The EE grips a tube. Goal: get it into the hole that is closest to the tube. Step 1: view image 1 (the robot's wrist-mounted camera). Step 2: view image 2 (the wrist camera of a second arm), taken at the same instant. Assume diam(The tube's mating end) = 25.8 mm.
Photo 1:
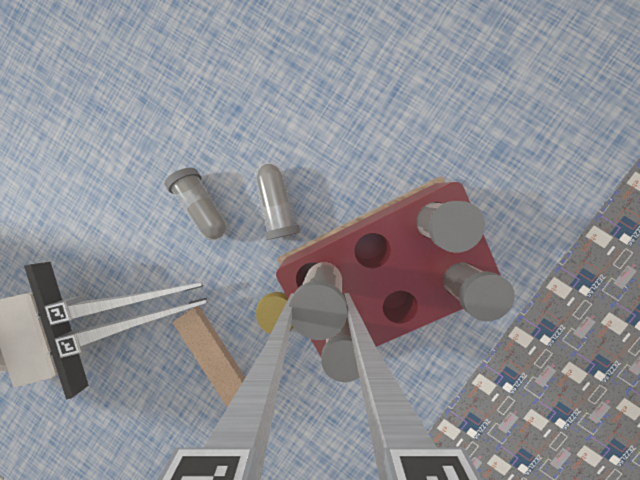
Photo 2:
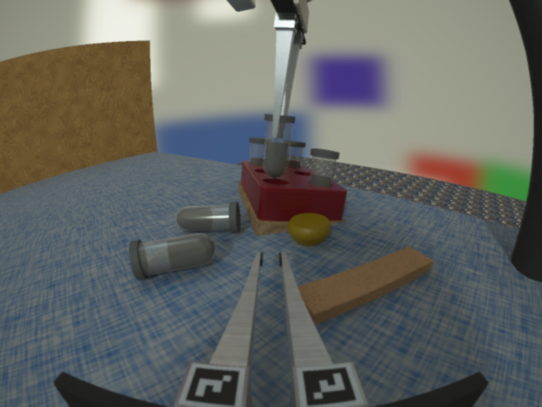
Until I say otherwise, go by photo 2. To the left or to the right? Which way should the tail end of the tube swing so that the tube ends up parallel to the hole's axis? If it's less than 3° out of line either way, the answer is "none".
none
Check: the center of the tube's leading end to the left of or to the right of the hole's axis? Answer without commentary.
left
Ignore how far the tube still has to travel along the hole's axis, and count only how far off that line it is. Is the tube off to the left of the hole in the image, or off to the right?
It's off to the left.
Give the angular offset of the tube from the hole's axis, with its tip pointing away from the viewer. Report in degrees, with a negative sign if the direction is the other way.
2
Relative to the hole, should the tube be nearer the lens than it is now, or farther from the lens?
Nearer
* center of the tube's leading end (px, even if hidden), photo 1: x=325, y=275
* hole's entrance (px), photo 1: x=313, y=279
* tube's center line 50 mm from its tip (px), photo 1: x=319, y=301
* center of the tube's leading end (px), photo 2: x=274, y=177
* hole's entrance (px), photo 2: x=275, y=181
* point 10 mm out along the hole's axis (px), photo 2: x=276, y=171
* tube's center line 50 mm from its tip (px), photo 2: x=278, y=130
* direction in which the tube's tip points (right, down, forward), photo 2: [-0.09, 0.93, 0.35]
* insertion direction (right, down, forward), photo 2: [-0.10, 0.95, 0.31]
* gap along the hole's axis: 2.1 mm
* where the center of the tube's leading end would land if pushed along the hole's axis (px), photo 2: x=273, y=179
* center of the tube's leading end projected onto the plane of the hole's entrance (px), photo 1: x=325, y=274
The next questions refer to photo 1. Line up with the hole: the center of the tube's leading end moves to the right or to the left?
left
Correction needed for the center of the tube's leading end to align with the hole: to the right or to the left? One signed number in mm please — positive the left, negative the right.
8.6
